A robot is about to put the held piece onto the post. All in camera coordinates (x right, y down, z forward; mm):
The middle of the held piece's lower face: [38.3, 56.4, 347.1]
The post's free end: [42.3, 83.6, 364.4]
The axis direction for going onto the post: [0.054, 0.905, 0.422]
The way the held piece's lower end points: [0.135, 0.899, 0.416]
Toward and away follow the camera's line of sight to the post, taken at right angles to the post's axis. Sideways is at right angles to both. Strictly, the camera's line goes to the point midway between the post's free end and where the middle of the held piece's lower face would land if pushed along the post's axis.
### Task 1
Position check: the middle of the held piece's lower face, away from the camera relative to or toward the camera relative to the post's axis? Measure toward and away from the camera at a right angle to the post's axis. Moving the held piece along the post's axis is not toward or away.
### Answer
toward
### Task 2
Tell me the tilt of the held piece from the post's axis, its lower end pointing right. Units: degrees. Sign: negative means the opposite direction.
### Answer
5
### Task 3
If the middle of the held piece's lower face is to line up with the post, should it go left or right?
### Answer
right
